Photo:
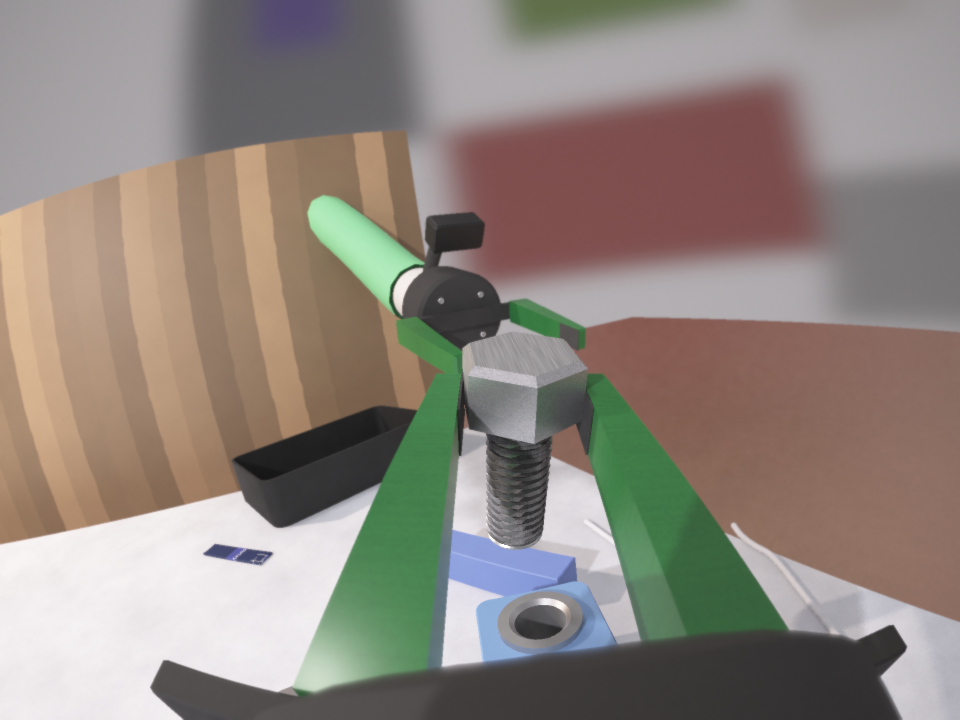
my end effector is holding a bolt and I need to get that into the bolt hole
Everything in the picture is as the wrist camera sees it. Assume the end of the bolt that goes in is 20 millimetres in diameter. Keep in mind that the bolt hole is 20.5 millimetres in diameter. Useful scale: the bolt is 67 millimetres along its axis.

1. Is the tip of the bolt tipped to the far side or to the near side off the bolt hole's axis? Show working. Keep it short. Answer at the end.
If it were straight, the bolt would be seen about 58° from end-on
It's seen about 45° from end-on
Its top leans 58 - 45 = 13° to the near side, so its tip points to the far side
=> Far side
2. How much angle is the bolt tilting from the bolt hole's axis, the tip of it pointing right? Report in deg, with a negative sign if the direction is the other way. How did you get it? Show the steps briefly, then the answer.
Tip at (514, 530)
50 mm back along its center line: (520, 405)
If it were straight, that would be at (492, 392)
The difference has a component of 25.4 px right
At about 3.38 px/mm, that's 25.4 / 3.38 = 7.5 mm
Its top leans asin(7.5 / 50) = 9° that way, so its tip points left
=> -9
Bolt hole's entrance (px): (539, 618)
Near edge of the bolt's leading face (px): (516, 549)
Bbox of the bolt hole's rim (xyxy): [513, 601, 565, 636]
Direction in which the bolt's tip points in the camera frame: [0.00, 0.91, 0.41]
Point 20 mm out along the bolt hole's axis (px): (534, 580)
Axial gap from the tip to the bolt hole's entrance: 43.4 mm
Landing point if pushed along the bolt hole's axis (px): (529, 619)
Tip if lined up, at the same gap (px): (526, 529)
